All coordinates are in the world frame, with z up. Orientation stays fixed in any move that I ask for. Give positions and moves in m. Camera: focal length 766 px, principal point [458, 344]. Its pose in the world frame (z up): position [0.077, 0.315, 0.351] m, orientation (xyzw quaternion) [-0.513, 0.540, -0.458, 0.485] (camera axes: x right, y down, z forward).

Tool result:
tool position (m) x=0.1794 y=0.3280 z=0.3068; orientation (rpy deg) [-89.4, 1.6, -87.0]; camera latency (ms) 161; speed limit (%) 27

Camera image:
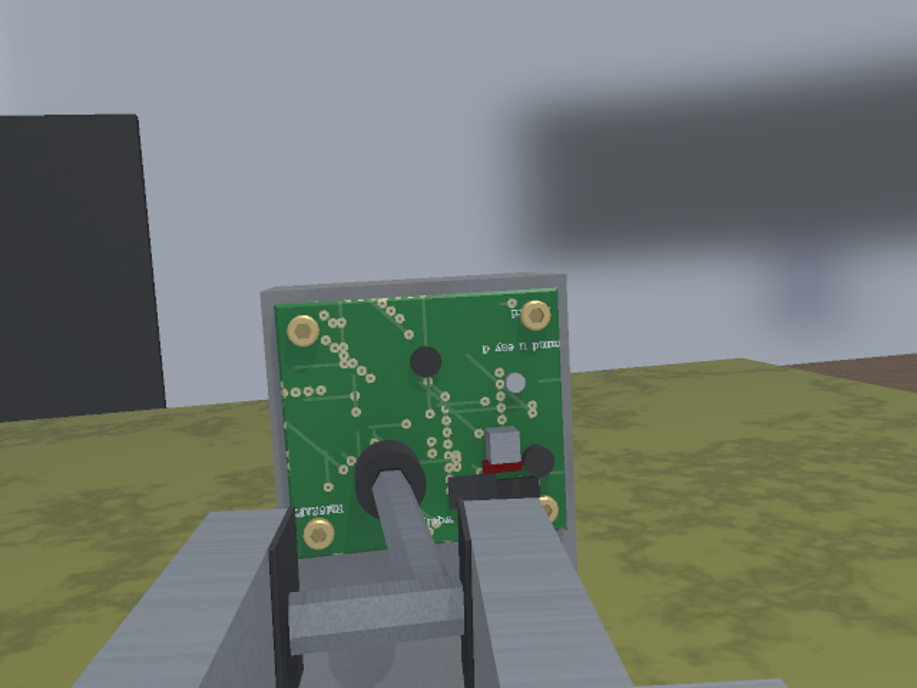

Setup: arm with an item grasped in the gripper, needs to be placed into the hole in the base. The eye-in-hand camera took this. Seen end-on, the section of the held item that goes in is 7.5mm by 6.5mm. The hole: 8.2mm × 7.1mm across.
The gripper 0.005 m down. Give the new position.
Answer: x=0.1794 y=0.3280 z=0.3018
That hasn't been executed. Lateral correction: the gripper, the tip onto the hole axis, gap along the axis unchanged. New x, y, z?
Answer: x=0.1794 y=0.3279 z=0.3067
